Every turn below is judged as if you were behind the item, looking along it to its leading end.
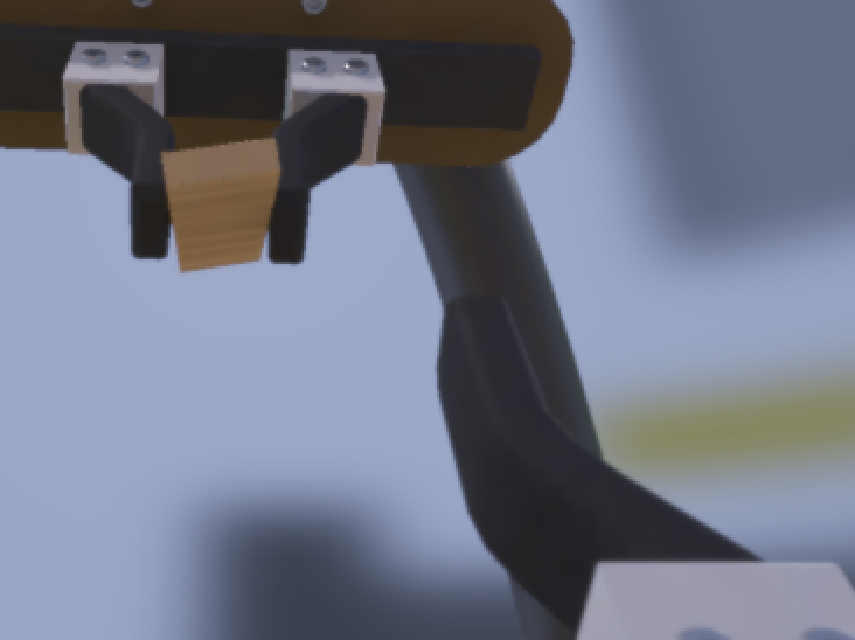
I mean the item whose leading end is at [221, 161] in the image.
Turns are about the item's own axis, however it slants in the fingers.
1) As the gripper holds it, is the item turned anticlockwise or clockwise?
Clockwise

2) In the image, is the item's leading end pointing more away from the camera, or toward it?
Toward

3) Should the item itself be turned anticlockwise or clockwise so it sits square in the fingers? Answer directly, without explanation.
Anticlockwise
